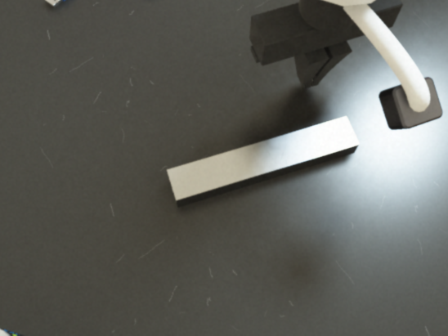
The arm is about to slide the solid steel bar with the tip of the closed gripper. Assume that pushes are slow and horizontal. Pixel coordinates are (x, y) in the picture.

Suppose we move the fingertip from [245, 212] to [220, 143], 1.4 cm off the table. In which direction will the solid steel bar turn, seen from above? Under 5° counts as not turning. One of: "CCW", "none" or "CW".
CW
